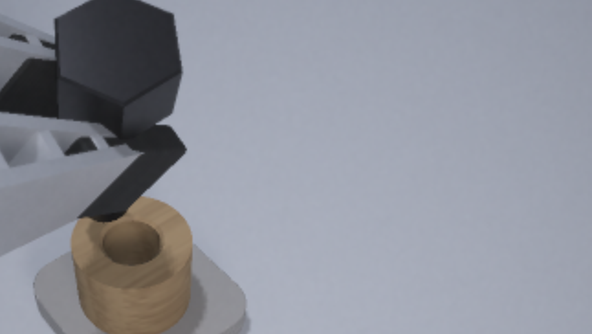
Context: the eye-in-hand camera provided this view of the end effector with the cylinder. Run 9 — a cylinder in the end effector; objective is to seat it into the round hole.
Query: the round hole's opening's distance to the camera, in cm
17.1 cm

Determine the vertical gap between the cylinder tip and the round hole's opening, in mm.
8 mm

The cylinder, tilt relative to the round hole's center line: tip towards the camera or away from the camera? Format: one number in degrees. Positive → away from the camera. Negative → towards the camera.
22

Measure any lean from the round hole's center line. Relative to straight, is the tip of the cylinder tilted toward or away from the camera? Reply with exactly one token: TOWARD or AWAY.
AWAY

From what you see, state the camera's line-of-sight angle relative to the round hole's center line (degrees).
40°

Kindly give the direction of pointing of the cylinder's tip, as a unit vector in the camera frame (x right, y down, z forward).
[-0.24, 0.46, 0.85]

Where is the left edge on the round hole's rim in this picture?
(102, 241)

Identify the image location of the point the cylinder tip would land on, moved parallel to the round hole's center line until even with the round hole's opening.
(106, 222)

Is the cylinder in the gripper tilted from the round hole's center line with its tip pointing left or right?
left

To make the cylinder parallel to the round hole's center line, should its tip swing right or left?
right

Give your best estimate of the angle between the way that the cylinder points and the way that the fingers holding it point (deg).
46°

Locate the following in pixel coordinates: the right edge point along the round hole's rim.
(160, 238)

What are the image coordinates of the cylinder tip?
(104, 198)

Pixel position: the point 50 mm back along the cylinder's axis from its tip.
(113, 86)

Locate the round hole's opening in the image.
(131, 239)

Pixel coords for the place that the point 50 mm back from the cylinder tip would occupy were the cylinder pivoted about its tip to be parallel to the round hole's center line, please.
(92, 12)

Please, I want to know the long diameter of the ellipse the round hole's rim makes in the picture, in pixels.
58 px

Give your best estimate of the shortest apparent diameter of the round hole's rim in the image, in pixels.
44 px

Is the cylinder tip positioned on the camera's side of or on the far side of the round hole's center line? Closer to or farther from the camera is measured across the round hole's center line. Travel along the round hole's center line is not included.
far side

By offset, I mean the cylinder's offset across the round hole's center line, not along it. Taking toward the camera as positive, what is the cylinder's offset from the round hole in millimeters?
-6 mm
